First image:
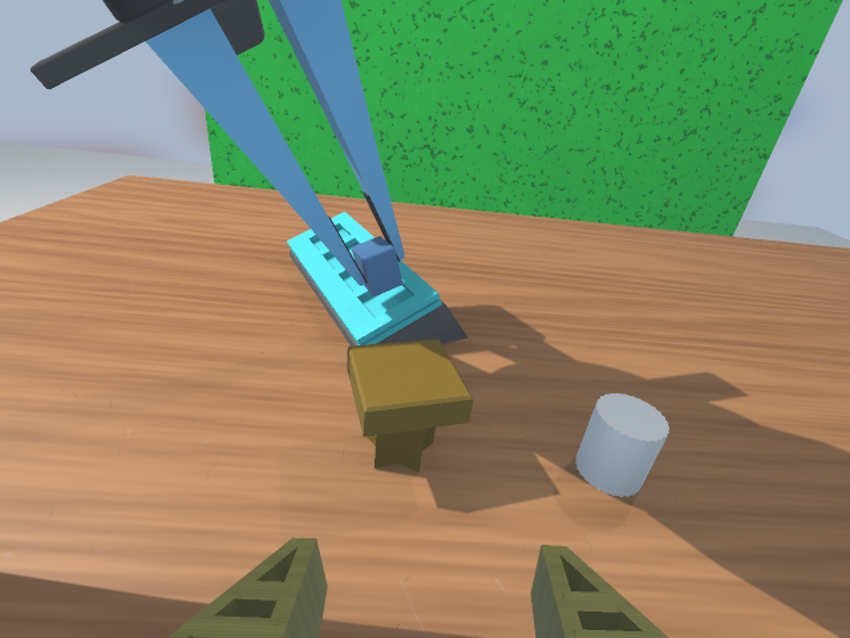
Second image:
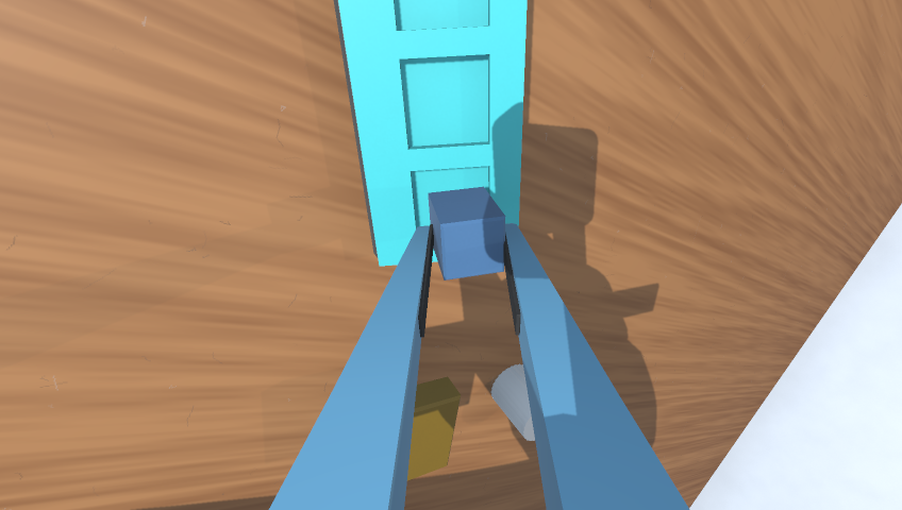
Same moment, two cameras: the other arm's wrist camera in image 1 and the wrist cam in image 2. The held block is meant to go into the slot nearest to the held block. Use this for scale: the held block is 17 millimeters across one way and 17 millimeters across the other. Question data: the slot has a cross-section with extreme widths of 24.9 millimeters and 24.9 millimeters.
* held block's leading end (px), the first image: x=382, y=284
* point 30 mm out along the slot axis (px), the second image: x=460, y=250
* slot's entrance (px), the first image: x=385, y=296
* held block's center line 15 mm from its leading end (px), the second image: x=467, y=236
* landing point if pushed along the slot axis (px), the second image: x=454, y=205
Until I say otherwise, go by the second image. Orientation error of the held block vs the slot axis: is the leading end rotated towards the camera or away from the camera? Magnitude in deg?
1 deg towards
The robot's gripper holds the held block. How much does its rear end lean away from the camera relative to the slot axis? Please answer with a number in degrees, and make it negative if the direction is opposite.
1
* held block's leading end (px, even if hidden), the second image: x=456, y=214
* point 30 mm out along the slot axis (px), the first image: x=366, y=250
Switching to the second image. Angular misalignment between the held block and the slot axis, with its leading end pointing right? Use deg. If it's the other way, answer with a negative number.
-7
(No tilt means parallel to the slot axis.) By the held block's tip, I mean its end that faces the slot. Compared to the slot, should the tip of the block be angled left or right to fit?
Right.
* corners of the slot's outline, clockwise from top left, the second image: x=410, y=171, x=490, y=165, x=490, y=236, x=417, y=242
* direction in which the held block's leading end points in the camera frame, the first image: [0.16, 0.77, 0.61]
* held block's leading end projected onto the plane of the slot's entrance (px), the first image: x=386, y=295
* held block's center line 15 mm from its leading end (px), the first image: x=375, y=260
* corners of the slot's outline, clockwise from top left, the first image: x=356, y=297, x=394, y=275, x=415, y=294, x=374, y=318
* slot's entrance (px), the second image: x=452, y=205
